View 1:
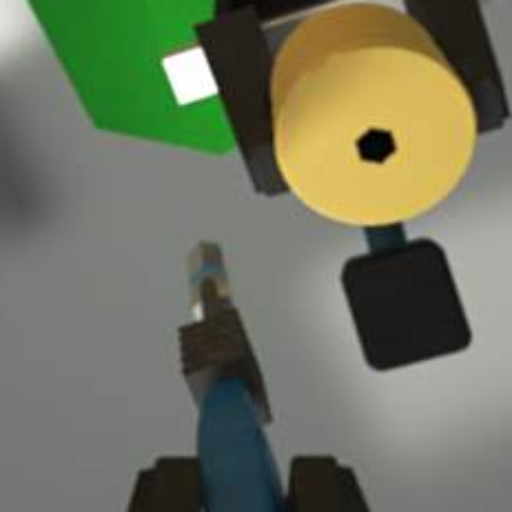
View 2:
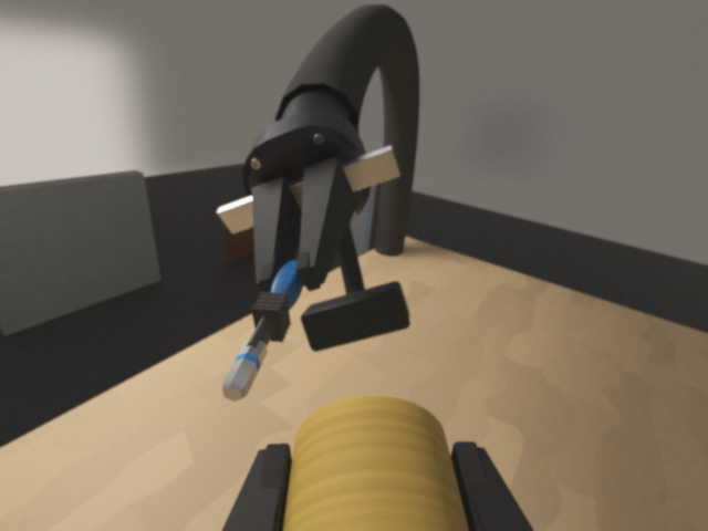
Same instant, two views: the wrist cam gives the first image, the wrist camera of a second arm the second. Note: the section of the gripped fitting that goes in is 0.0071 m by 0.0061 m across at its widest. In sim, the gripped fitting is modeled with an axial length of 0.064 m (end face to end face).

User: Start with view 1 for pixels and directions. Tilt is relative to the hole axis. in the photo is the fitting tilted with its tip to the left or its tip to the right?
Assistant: left
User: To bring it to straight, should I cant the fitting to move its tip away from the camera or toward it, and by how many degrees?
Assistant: Tip toward the camera, 2°
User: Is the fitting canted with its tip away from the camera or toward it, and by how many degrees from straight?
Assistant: Tip away from the camera, 2°
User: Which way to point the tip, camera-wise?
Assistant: Toward the camera.
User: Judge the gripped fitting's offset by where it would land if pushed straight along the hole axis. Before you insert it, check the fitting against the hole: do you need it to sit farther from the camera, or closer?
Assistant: Closer
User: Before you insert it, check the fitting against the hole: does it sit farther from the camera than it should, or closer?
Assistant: Farther
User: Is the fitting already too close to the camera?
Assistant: No
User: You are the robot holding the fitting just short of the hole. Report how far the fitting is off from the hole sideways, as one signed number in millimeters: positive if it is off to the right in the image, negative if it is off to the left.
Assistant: -32 mm
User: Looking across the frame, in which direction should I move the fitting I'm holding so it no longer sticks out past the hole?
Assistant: To the right.
